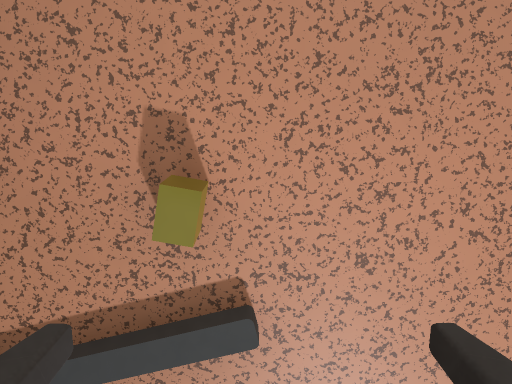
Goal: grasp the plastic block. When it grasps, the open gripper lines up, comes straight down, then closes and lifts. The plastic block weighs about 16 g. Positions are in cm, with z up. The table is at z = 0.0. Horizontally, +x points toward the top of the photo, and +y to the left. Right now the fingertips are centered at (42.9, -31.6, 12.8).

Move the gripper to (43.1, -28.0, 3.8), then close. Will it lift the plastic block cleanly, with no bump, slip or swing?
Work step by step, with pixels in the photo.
Open fingertips: (82, 225) and (269, 225)
Their height above the table: 3.8 cm
Way in: clear.
Between the pads: nothing. They close 0.9 cm short of it.
Answer: No.

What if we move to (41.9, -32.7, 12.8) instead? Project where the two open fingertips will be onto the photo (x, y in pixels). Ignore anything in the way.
(123, 371) and (473, 369)

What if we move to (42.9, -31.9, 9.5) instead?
(129, 279) and (394, 279)

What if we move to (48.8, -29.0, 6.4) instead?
(67, 97) and (301, 98)
